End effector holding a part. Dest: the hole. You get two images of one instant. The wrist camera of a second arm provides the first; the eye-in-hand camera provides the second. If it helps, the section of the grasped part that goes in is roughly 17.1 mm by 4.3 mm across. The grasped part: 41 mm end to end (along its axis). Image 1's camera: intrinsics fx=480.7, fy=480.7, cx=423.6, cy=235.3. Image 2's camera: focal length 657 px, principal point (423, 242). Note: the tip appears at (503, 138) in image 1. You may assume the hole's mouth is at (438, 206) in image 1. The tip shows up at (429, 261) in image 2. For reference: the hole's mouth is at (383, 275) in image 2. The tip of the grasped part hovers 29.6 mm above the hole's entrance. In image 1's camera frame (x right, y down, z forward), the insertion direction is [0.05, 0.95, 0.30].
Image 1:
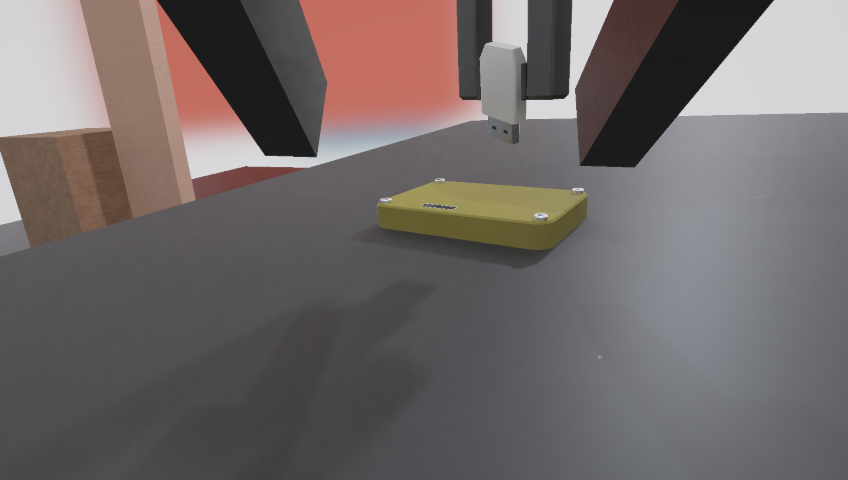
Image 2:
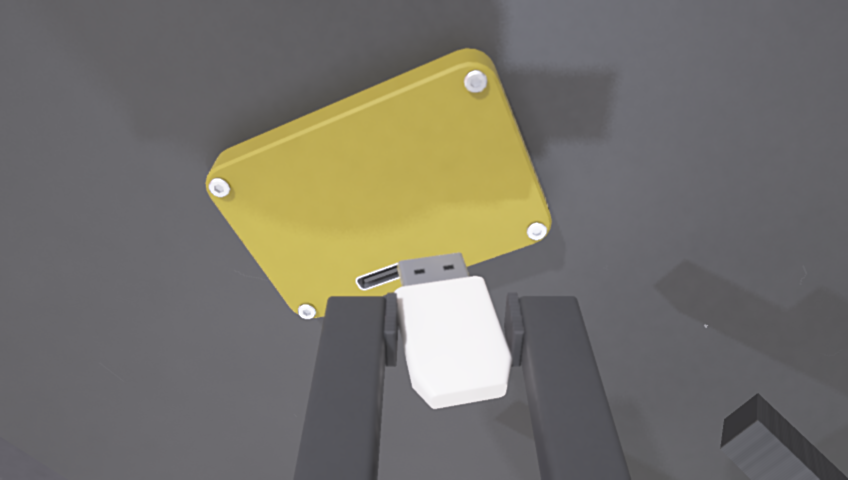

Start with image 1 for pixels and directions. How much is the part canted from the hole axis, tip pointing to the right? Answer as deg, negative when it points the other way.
2
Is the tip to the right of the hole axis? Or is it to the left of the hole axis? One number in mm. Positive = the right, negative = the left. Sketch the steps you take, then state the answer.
Tip at (503, 138), hole at (438, 206)
Gap along the axis ≈ 29.6 mm
Pushed straight in, it lands at (503, 201)
Its miss has a component of 65.3 px to the right
Scale that way ≈ 2.13 px/mm
Offset = 65.3 / 2.13 = 30.7 mm
Answer: 30.7
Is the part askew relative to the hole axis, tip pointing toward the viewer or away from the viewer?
Away
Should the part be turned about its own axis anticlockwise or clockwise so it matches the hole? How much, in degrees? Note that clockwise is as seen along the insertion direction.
24° anticlockwise
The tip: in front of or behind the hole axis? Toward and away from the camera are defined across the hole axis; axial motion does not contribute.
Behind
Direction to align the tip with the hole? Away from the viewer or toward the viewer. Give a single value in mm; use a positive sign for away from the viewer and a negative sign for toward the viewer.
-5.6
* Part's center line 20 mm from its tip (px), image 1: (503, 95)
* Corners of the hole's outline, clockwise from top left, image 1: (419, 206), (425, 203), (457, 207), (452, 209)
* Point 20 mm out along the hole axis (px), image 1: (436, 164)
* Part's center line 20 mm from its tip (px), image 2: (447, 322)
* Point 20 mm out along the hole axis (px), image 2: (380, 317)
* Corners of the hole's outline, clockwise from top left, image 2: (355, 279), (405, 261), (412, 272), (362, 290)
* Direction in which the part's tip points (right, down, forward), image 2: [-0.21, -0.71, 0.68]
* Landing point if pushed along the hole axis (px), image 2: (429, 202)
